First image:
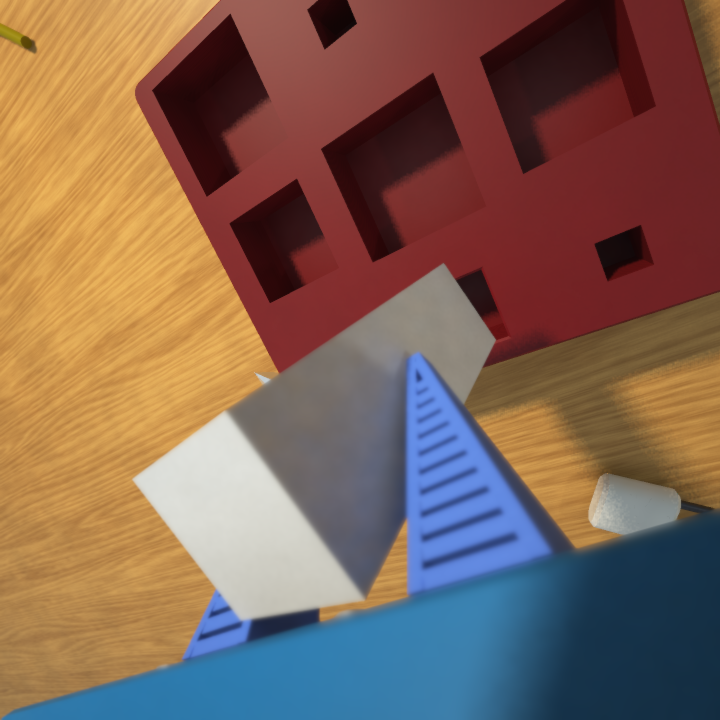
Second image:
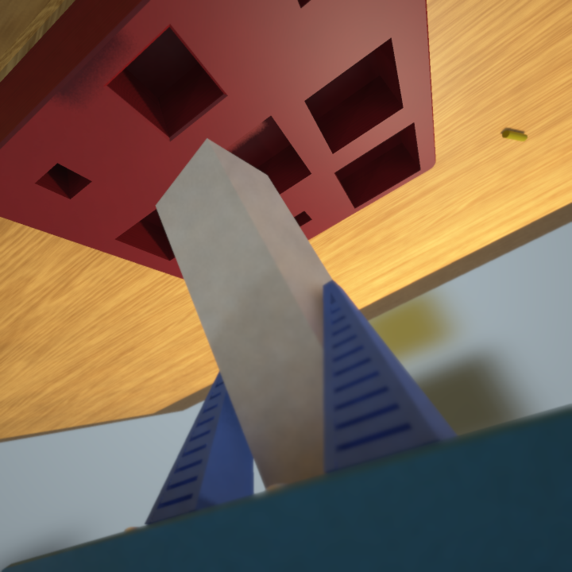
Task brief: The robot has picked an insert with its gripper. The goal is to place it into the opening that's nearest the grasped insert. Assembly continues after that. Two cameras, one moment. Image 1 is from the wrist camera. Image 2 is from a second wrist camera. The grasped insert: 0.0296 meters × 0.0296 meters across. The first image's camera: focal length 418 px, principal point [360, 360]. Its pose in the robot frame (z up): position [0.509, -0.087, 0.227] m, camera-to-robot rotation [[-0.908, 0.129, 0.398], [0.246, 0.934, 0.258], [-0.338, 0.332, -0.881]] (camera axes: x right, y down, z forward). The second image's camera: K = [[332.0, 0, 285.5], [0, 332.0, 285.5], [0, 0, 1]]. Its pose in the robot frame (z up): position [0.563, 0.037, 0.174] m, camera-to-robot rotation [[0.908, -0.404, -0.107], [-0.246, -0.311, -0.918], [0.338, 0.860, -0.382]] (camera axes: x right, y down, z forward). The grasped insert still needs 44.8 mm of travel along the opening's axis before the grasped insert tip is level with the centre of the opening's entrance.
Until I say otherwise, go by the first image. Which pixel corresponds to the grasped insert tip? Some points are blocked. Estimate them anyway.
[433, 324]
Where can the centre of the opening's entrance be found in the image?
[460, 317]
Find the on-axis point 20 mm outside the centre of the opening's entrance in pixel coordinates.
[453, 329]
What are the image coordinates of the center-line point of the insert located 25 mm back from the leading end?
[407, 351]
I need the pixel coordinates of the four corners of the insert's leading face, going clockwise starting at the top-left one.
[376, 311], [443, 262], [496, 340], [423, 378]
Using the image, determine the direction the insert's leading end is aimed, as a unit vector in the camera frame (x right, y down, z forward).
[0.43, -0.37, 0.82]
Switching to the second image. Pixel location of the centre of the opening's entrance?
[169, 91]
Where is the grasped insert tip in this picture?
[214, 189]
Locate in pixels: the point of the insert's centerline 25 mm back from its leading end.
[240, 241]
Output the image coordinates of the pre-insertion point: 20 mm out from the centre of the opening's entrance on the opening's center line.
[181, 126]
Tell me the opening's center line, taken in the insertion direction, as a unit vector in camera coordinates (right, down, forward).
[-0.34, -0.86, 0.38]
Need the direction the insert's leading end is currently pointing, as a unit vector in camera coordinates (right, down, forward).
[-0.43, -0.80, 0.42]
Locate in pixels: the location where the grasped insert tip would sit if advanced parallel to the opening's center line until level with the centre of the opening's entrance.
[186, 107]
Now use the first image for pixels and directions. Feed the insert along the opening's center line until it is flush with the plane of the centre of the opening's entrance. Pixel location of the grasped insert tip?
[452, 298]
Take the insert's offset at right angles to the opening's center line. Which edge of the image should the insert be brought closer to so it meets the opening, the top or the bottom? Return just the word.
bottom
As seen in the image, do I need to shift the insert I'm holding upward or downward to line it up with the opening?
downward
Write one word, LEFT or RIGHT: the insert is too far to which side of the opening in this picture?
LEFT
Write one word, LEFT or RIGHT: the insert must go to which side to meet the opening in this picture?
RIGHT
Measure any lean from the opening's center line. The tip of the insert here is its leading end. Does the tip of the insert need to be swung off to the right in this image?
No.
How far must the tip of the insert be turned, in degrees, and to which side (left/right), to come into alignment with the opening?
6 degrees, left
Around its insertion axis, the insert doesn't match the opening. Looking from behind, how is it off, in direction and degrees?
Counter-clockwise by 11°
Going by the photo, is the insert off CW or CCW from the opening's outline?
It's off 11° CCW.
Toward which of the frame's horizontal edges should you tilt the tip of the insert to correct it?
Toward the bottom edge
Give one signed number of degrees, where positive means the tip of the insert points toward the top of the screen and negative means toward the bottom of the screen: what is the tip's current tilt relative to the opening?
3
